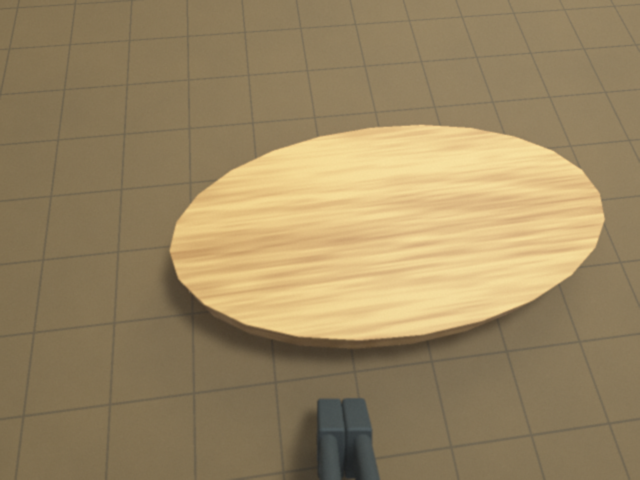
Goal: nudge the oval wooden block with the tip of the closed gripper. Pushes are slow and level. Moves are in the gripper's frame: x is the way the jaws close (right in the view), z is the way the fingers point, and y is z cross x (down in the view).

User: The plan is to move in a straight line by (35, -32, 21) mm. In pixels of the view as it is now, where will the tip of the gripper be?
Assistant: (445, 294)

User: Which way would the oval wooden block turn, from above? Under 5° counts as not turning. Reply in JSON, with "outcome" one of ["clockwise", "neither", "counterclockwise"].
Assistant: {"outcome": "counterclockwise"}
